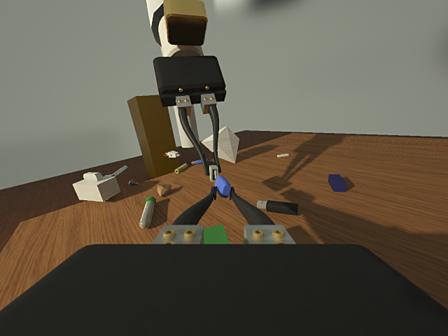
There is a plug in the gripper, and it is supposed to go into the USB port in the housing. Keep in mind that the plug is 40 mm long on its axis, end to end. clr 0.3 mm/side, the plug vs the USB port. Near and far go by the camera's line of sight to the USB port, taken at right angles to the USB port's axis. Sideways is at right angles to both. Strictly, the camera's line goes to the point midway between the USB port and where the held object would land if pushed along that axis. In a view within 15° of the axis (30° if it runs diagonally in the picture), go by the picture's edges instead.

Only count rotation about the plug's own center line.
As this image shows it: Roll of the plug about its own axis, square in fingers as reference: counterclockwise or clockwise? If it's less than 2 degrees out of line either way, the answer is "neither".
Clockwise
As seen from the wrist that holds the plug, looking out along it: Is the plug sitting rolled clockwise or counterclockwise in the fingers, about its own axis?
Clockwise
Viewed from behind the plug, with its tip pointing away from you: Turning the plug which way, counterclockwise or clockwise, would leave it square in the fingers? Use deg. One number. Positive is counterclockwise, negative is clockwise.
+14
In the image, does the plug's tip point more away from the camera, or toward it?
Away
